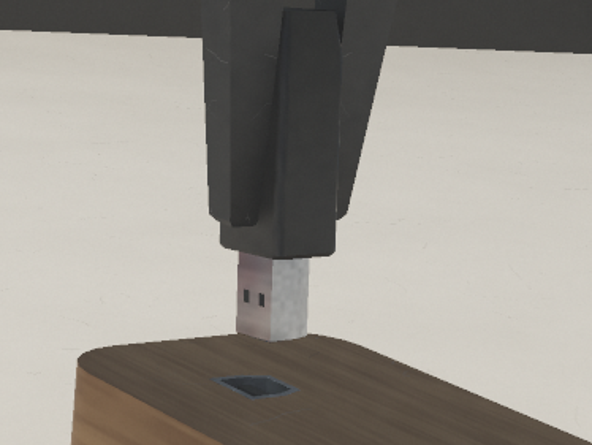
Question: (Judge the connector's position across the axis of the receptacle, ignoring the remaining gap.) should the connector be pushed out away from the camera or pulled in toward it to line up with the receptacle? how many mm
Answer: pushed out away from the camera, 2.3 mm
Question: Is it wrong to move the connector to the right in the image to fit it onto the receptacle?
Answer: Yes
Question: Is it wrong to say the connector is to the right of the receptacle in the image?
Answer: No
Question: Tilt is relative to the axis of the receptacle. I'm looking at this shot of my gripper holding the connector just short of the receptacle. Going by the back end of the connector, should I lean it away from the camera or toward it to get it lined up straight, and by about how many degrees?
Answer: Toward the camera, 4°
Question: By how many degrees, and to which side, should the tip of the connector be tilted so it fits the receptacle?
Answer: 3° to the left
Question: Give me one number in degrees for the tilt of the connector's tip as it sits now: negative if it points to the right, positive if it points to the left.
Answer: -3°
